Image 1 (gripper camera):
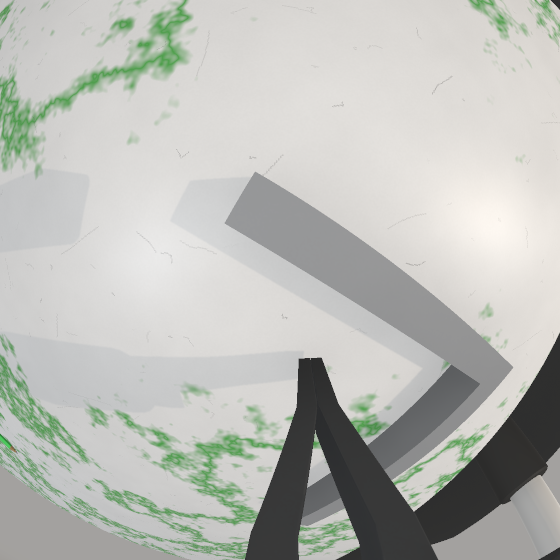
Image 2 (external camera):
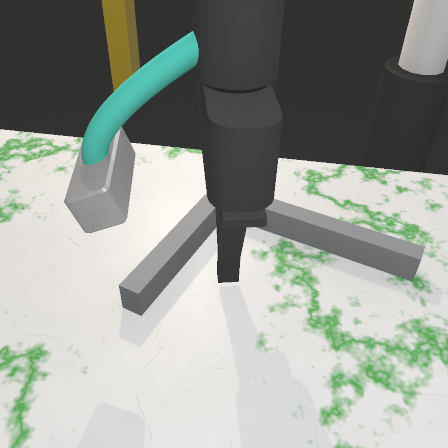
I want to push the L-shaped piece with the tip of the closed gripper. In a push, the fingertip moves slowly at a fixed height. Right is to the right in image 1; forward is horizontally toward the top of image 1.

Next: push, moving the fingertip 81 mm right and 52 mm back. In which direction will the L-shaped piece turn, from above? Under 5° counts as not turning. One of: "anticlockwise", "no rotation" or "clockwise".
no rotation

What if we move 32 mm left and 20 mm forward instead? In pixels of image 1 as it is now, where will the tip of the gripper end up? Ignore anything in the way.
[224, 328]

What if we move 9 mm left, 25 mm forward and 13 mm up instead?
[287, 334]

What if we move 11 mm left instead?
[282, 373]

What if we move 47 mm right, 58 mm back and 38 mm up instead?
[407, 502]
